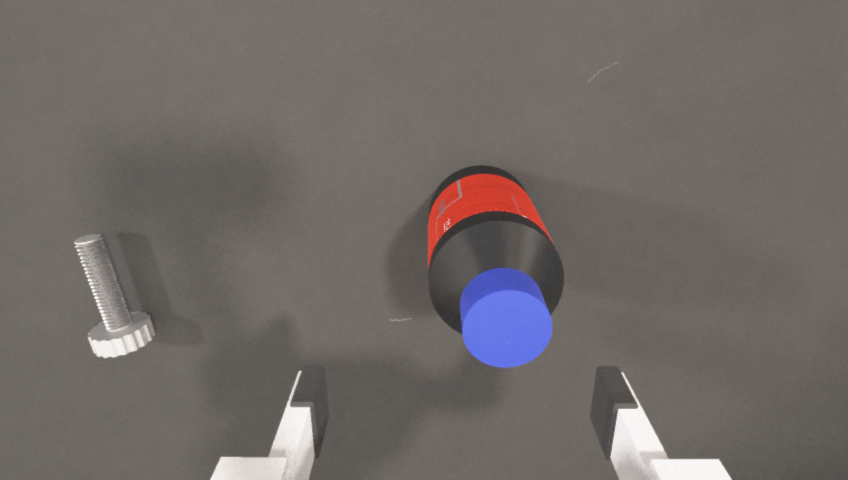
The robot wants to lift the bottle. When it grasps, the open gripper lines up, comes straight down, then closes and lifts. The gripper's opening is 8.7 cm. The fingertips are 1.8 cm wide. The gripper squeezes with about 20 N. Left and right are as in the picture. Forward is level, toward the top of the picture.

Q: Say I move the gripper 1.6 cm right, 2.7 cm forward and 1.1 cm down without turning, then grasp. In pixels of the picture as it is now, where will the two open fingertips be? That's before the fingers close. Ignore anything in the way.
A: [376, 302] and [642, 303]

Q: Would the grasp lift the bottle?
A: Yes
